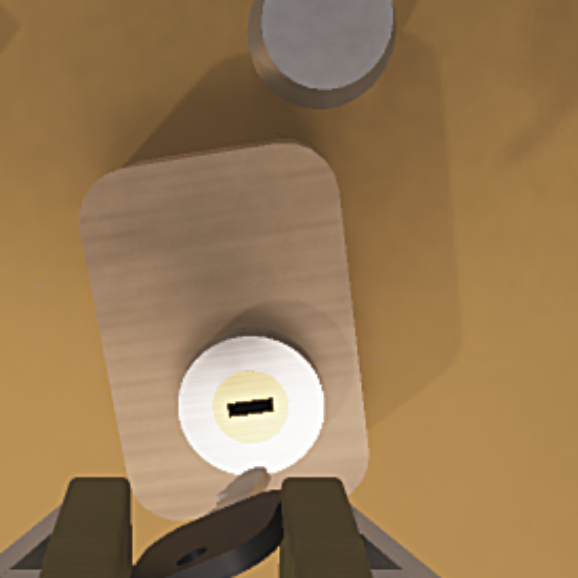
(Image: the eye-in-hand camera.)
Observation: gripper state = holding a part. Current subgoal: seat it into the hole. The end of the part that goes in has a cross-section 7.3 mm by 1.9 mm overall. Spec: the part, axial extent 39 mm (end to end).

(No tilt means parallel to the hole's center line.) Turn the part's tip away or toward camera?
toward

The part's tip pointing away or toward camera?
away

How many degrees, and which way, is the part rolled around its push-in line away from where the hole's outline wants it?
19° counterclockwise.

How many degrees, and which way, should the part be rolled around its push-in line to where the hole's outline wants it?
19° clockwise.

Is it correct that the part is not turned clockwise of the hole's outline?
Yes

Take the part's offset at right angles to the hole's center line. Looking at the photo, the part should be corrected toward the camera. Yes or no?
Yes

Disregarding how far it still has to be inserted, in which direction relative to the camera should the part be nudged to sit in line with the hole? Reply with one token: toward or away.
toward

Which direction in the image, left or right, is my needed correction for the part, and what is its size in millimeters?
Left, 1 mm

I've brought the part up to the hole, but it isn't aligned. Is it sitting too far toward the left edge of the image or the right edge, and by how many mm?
The right edge, 1 mm

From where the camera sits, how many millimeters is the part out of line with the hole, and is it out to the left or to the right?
1 mm, to the right

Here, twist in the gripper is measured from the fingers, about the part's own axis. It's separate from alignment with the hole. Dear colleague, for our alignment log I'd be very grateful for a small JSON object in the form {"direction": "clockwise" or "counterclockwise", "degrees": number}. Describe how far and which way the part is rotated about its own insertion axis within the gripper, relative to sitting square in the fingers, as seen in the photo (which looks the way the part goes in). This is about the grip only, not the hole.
{"direction": "counterclockwise", "degrees": 27}

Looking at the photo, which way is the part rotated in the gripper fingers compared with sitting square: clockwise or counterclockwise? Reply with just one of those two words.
counterclockwise

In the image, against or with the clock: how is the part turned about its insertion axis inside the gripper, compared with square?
against the clock

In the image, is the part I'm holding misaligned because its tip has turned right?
Yes

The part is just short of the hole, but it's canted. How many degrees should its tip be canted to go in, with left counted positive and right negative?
+9°
